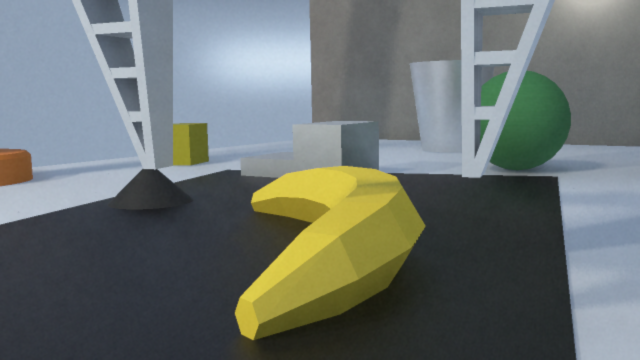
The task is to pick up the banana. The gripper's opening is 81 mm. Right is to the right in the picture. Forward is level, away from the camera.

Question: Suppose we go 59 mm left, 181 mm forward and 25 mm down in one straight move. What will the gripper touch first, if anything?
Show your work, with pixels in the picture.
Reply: Path of the gripper's tip: [300, 170] to [201, 180]
Height above the table: 36 mm to 11 mm
After 119 mm, a finger hits the banana at [323, 179].
Answer: The banana
